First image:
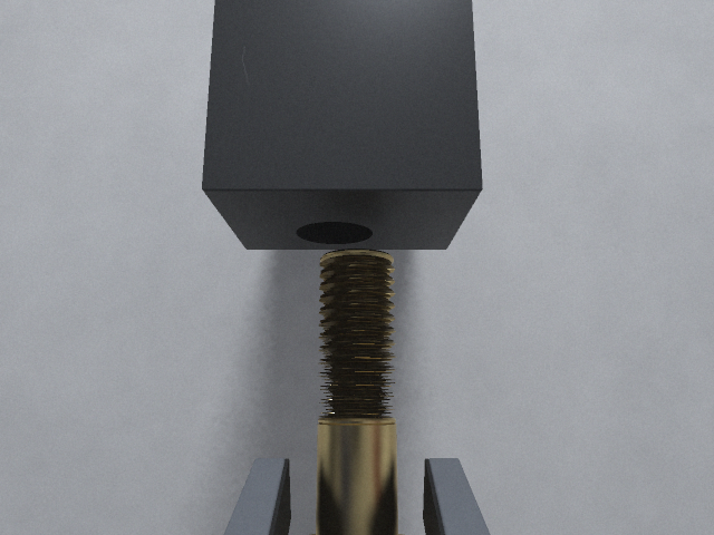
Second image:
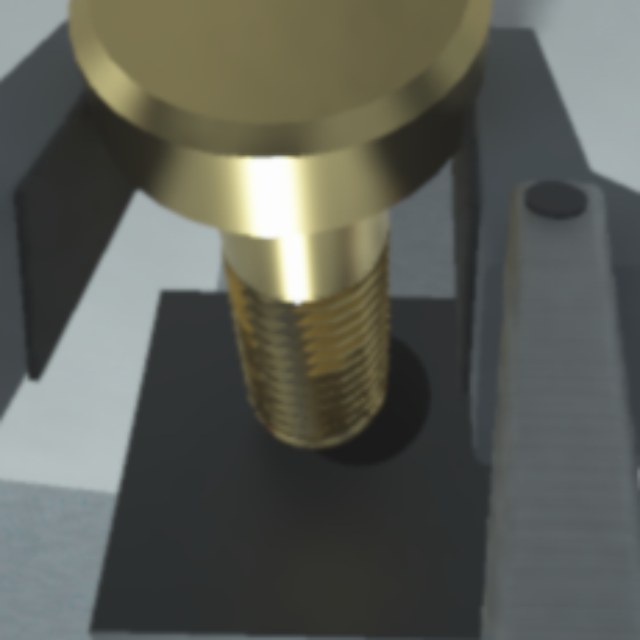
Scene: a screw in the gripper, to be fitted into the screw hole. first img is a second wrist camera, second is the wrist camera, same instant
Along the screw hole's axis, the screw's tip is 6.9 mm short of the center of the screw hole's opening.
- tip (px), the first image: (357, 257)
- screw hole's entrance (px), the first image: (334, 233)
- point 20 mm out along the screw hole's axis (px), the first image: (333, 307)
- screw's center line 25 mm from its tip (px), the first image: (357, 353)
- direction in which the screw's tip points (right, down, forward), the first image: [0.00, -0.97, 0.23]
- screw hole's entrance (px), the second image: (361, 395)
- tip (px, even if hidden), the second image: (318, 380)
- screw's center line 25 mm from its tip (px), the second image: (310, 293)
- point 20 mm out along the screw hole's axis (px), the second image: (360, 330)
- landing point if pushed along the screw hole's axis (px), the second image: (320, 401)
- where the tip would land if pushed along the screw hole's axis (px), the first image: (357, 232)
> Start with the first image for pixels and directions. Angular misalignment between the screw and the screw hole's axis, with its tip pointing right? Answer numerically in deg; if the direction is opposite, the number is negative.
0
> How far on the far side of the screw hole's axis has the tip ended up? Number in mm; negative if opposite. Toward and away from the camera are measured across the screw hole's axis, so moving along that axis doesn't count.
-1
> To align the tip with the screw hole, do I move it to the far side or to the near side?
far side
